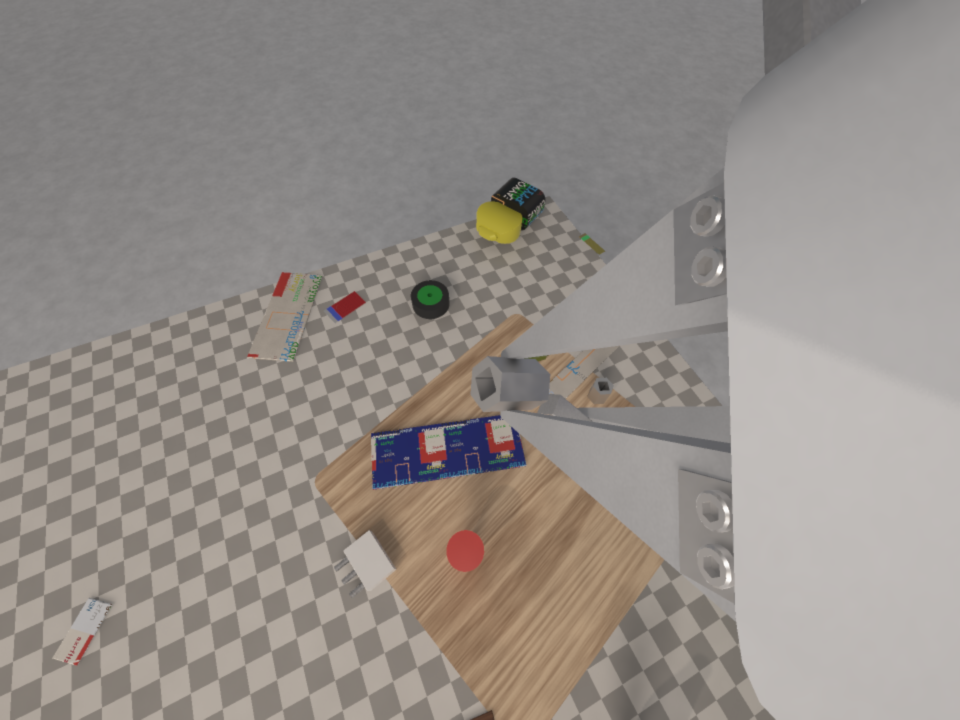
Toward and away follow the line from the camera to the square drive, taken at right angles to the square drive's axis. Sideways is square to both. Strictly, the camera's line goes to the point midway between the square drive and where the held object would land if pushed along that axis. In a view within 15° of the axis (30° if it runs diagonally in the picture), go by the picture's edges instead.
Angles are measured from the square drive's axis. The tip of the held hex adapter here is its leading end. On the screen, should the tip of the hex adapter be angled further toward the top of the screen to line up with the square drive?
No
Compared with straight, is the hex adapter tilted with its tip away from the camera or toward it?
It's tilted with its tip away from the camera.
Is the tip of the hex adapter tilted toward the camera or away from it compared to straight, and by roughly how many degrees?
Away from the camera, 16.5°
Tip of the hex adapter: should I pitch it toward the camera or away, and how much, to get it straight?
Toward, 16.5°
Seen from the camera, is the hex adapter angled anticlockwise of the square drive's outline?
Yes
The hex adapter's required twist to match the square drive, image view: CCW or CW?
CW
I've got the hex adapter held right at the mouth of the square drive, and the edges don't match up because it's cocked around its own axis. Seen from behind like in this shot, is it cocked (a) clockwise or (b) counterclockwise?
b
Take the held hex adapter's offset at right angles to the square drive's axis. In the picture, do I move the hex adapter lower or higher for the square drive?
Move it lower in the picture.
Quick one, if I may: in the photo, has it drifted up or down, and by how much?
Up, 2.3 mm
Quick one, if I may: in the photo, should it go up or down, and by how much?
Down, 2.3 mm
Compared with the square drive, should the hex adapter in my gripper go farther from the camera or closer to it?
It should go farther from the camera.
